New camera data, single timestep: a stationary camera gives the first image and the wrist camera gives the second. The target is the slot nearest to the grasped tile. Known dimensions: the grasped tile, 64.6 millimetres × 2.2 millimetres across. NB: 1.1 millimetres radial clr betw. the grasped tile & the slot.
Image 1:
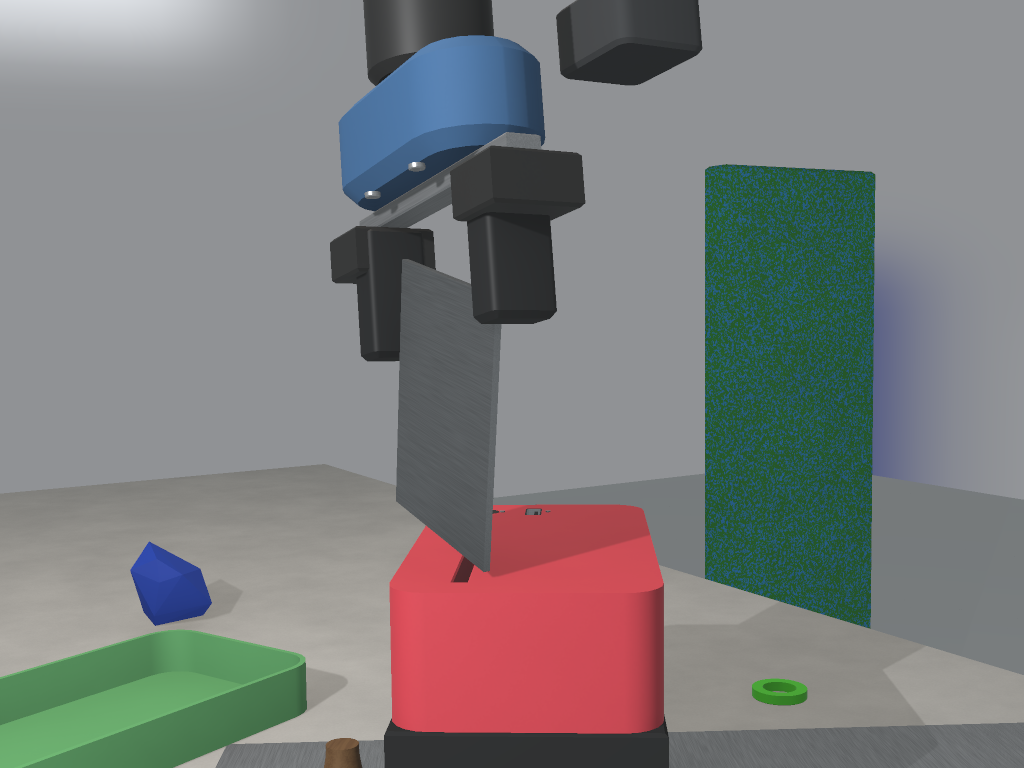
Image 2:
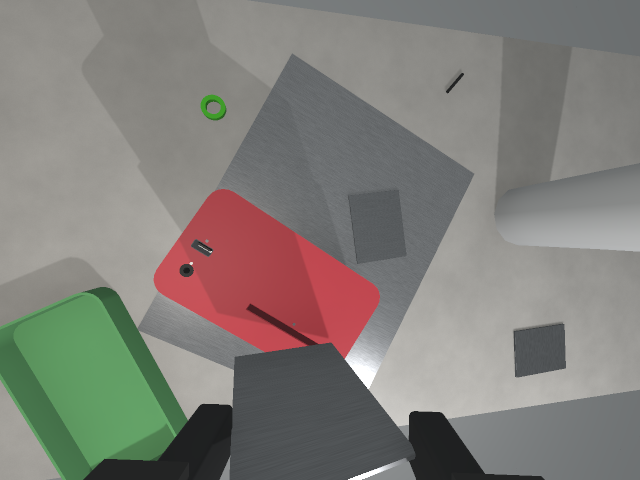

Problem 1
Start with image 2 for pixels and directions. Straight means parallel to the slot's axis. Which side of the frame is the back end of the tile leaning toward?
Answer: Right

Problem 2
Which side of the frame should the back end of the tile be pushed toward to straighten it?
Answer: Left

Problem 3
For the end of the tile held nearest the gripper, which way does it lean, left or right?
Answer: right

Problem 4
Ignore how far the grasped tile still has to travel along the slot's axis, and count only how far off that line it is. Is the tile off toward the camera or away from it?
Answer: away

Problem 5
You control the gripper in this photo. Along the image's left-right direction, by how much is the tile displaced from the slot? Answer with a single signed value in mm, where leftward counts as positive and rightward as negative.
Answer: +2.6 mm

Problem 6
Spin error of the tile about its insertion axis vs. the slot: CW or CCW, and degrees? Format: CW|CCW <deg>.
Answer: CCW 32

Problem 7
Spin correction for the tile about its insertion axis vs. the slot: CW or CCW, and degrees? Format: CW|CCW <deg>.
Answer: CW 32

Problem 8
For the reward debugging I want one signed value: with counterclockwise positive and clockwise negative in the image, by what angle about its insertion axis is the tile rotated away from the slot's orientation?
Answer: 32°

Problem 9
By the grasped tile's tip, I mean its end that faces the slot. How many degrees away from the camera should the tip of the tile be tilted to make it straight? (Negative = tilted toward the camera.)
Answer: 2°

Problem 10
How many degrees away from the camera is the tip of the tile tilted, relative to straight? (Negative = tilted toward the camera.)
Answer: -2°
